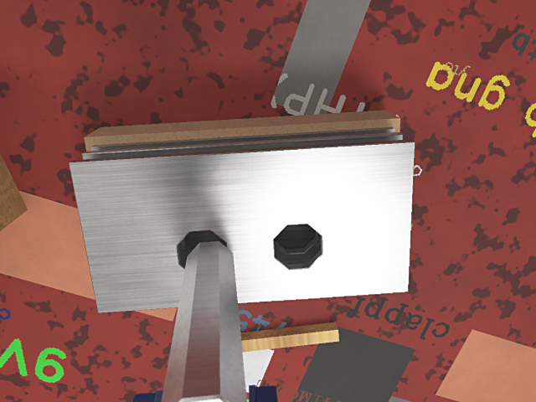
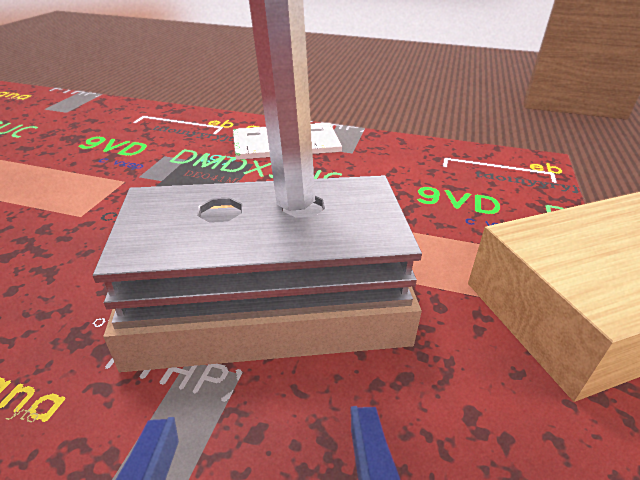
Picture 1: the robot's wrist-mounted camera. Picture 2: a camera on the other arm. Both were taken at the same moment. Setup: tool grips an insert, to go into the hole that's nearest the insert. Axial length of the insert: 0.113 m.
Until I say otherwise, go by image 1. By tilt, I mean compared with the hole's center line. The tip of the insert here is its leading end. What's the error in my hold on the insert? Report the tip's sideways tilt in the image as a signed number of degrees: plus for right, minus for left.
-2.3°
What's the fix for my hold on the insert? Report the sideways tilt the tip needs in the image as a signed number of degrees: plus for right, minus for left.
2.3°
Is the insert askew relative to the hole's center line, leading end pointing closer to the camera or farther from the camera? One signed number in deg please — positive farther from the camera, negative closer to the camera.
6.0
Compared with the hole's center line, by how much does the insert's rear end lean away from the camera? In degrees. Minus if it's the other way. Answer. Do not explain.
-6.0
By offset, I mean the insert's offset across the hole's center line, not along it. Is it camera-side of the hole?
No.
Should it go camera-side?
Yes.
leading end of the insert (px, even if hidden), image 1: (210, 262)
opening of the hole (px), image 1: (202, 253)
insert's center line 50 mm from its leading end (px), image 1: (209, 312)
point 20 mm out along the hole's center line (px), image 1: (198, 273)
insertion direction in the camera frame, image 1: [-0.04, -0.32, 0.95]
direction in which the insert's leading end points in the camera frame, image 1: [-0.10, -0.23, 0.97]
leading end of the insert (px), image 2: (295, 198)
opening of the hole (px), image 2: (302, 204)
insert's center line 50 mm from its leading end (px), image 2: (287, 114)
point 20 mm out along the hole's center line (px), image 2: (302, 172)
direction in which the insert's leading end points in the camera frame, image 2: [0.04, 0.72, 0.69]
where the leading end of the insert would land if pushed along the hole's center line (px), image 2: (295, 200)
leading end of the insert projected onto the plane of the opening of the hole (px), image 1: (211, 261)
